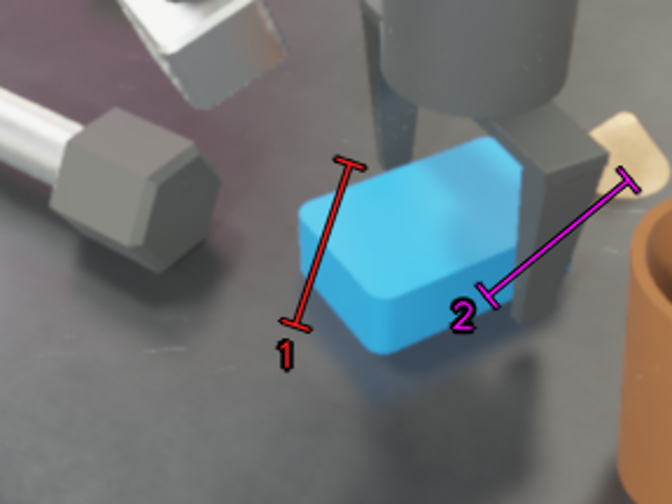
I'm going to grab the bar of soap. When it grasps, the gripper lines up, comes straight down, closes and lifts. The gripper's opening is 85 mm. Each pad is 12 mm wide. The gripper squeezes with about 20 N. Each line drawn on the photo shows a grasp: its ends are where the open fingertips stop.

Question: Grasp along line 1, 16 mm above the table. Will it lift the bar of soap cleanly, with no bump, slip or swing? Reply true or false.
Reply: false
